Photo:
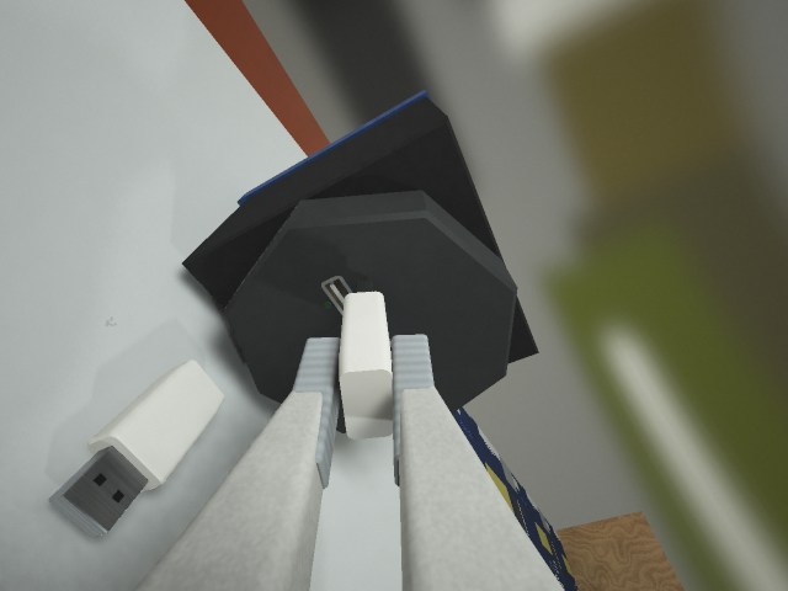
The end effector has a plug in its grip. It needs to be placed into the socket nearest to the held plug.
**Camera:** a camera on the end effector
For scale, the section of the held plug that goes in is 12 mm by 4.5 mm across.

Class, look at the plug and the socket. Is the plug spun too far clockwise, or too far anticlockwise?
clockwise
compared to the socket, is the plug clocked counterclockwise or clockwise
clockwise
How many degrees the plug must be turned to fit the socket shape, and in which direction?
25.4° counterclockwise
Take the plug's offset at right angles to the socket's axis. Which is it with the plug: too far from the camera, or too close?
Too close to the camera, 1.9 mm.
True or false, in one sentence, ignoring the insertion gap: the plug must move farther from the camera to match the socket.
True, it must move farther from the camera.
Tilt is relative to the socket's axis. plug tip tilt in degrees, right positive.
-2.8
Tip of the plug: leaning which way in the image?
Left
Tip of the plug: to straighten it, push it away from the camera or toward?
Toward
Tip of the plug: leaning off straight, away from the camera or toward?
Away
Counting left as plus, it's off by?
-6.4 mm
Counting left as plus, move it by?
6.4 mm
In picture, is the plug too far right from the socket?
Yes
